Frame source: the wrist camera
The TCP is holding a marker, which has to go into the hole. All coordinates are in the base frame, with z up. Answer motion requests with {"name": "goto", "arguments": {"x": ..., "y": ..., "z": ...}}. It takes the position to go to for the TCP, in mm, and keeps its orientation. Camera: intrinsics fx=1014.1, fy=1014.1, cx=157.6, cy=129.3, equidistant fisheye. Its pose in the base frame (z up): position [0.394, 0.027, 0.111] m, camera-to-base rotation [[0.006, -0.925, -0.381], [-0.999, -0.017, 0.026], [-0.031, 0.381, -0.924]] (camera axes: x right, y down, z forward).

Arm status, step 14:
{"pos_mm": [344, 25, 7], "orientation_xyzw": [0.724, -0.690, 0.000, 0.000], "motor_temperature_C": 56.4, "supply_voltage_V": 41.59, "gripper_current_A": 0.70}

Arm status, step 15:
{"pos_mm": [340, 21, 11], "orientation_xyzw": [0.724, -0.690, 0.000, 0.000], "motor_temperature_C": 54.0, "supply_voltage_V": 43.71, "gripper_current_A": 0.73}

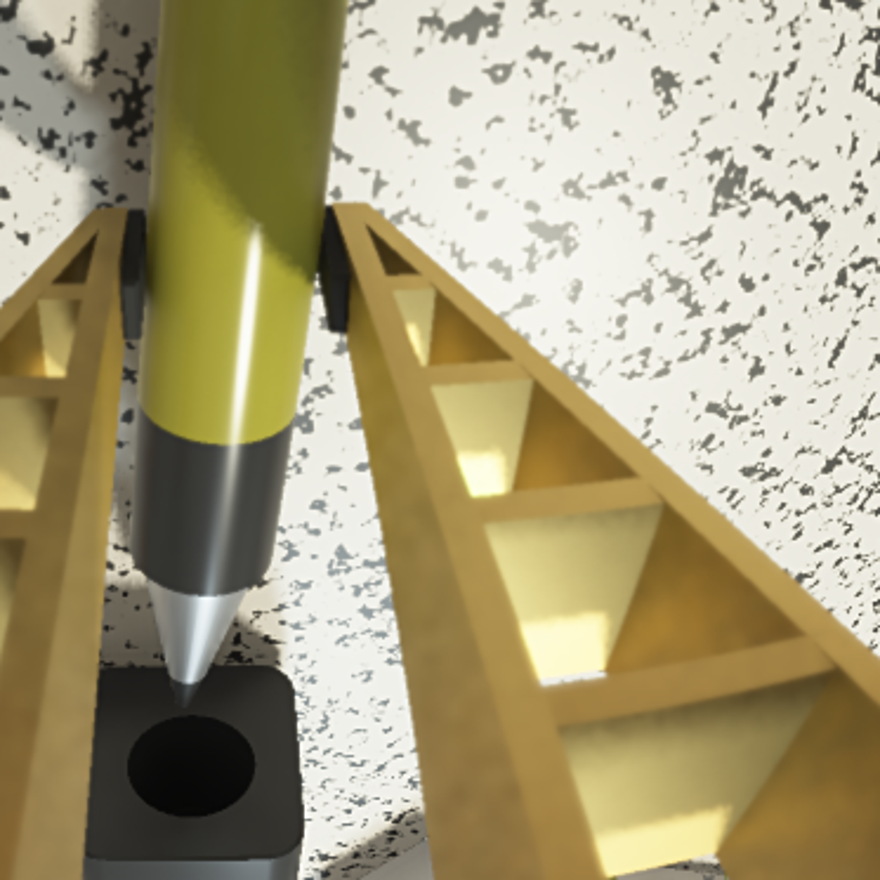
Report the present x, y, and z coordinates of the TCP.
[340, 21, 11]
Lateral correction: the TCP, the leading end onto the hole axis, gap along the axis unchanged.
{"name": "goto", "arguments": {"x": 340, "y": 20, "z": 12}}
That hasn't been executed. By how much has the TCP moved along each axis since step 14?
[-4, -4, 4]
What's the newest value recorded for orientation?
[0.724, -0.690, 0.000, 0.000]
